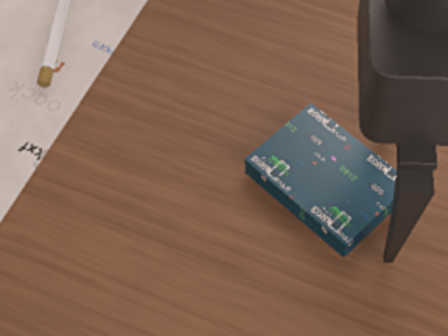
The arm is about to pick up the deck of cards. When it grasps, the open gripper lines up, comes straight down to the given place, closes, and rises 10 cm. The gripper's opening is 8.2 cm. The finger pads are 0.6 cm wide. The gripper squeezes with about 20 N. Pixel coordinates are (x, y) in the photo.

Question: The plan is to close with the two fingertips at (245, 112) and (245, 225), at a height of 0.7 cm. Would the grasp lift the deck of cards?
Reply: No
